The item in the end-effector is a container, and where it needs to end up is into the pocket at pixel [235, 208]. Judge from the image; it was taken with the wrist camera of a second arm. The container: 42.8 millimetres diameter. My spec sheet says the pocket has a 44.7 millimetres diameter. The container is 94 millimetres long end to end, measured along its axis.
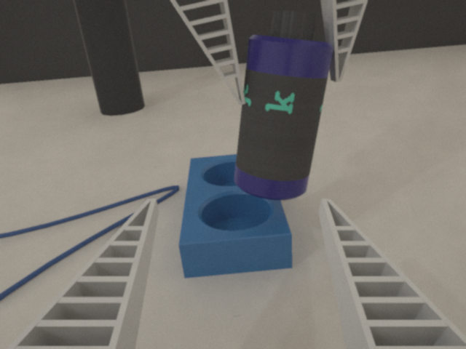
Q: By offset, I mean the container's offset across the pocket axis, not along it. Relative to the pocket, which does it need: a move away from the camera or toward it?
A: away

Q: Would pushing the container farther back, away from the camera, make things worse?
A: No

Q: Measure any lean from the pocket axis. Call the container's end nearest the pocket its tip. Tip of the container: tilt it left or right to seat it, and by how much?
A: Right by 10°

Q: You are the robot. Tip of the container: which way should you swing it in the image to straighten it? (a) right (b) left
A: a

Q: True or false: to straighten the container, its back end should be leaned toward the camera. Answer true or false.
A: true

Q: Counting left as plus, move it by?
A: 21 mm

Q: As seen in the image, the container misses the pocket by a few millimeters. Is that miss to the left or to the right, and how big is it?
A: To the right, 21 mm
